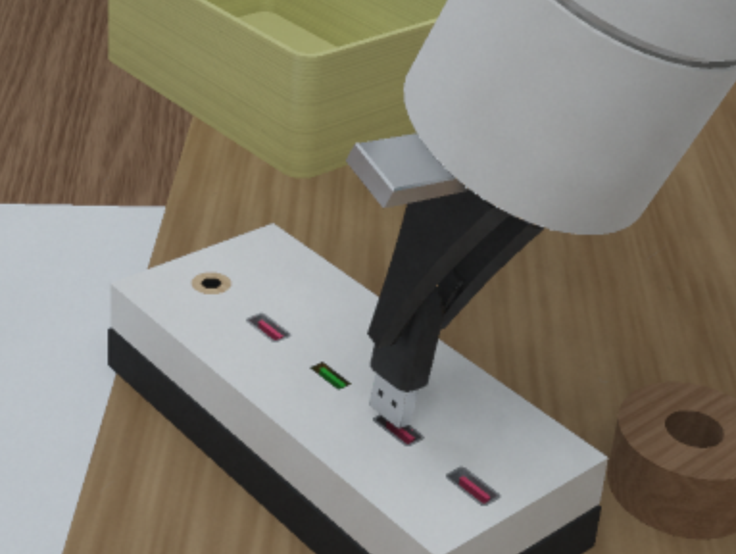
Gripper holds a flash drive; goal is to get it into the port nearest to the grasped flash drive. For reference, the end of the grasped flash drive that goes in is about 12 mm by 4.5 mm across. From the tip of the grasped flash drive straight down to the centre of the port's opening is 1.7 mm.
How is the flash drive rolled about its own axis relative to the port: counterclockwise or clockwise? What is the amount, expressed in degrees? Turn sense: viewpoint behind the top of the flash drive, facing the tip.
clockwise, 0.3°

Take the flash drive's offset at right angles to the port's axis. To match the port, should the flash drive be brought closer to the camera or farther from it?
Closer

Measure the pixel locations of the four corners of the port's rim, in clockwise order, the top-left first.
(374, 419), (389, 412), (422, 437), (407, 445)

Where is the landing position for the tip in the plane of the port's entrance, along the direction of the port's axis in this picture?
(388, 420)

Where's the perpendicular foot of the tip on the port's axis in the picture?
(398, 423)

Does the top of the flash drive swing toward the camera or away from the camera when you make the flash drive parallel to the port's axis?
toward

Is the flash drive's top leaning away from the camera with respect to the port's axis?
yes

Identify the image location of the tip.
(389, 415)

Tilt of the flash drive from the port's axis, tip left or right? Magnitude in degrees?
left, 6.0°

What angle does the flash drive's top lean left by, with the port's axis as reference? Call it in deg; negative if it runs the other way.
-6.0

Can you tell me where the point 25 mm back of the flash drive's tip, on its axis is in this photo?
(408, 332)

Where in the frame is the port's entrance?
(398, 428)

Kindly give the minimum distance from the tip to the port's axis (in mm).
4.0 mm
